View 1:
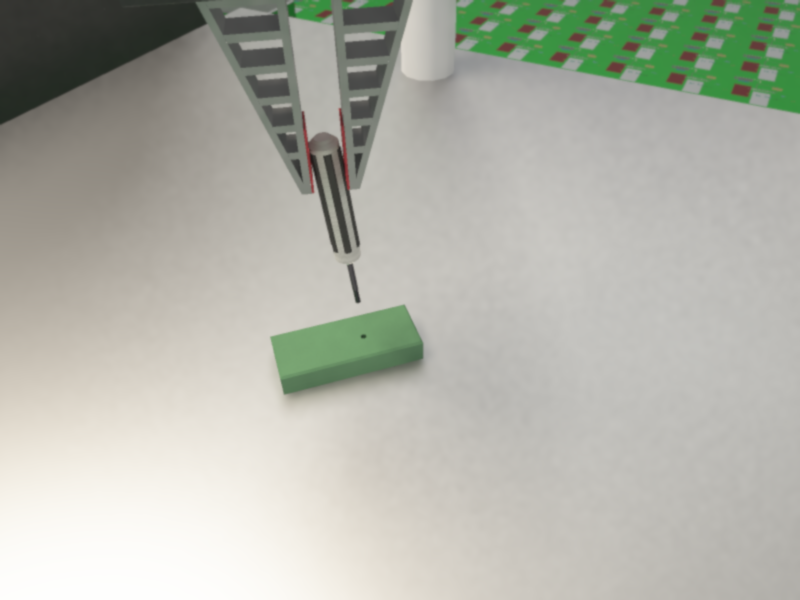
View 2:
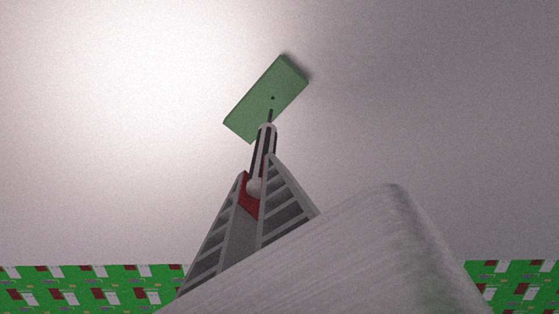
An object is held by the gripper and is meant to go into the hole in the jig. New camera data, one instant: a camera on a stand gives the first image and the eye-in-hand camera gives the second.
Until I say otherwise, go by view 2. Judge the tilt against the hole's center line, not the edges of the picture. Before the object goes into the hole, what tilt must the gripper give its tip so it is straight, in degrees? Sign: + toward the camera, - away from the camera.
-5.0°
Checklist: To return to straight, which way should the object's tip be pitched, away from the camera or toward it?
The tip should be pitched 5.0° away from the camera.
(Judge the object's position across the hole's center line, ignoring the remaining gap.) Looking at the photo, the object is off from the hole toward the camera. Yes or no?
No
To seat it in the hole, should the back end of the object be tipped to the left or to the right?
right
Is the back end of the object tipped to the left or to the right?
left
